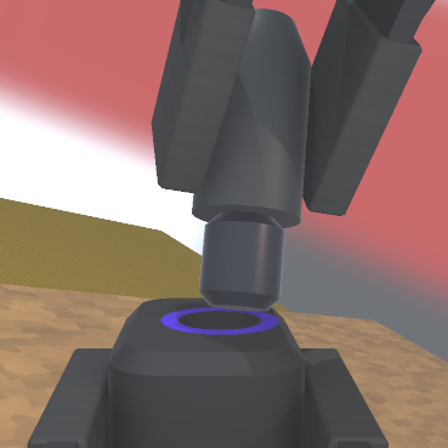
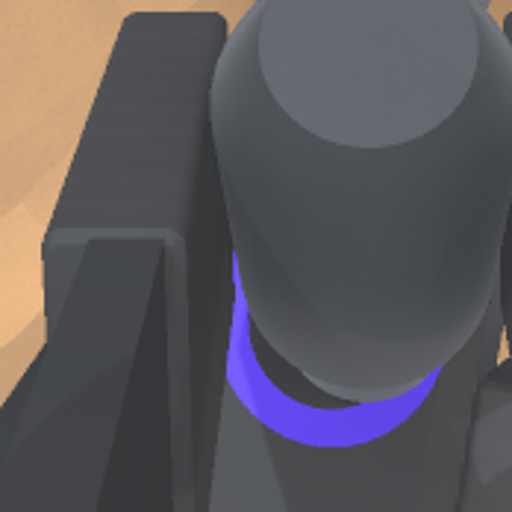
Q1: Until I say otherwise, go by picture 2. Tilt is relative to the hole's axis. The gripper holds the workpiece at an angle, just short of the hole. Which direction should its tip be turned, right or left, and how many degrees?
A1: Right, 9 degrees
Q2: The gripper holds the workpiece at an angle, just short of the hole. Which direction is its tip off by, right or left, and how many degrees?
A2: Left, 9 degrees
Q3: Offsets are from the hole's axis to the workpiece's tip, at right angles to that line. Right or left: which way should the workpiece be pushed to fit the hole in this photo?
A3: It should be pushed to the left.
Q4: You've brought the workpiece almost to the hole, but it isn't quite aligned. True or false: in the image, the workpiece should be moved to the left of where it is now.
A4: True
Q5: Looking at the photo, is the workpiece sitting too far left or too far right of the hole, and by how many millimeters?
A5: Too far right, 2.9 mm
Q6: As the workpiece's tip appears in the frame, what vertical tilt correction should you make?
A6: Tip tilted up
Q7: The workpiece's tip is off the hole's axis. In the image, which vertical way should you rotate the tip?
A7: Up
